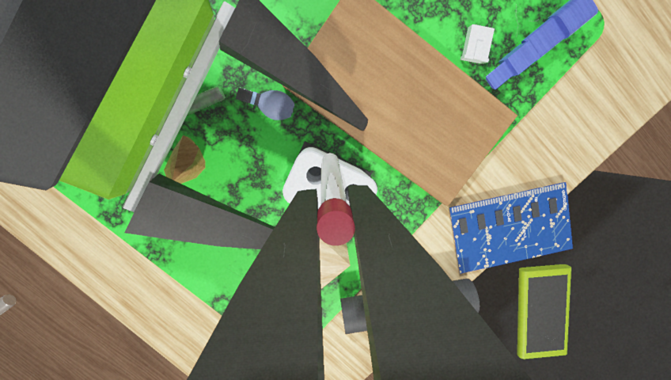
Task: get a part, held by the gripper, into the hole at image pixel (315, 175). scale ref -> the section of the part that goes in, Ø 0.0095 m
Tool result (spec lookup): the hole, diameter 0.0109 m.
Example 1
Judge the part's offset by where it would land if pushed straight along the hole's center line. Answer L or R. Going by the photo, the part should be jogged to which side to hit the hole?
L

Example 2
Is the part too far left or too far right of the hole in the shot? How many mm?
Right, 8.1 mm

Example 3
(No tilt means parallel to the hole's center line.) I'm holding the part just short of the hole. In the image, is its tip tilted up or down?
Up

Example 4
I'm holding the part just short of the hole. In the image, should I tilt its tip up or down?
Down

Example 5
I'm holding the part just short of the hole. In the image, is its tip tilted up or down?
Up

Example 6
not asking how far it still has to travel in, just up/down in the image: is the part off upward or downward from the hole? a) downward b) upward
b
